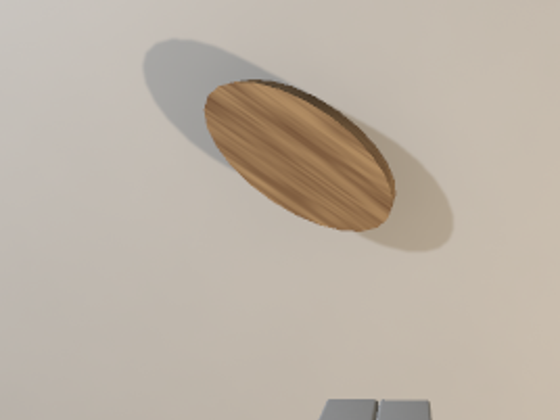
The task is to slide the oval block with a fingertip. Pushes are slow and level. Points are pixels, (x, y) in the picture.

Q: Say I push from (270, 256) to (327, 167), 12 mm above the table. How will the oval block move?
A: It slides, and turns counterclockwise by about 40° (seen from above).
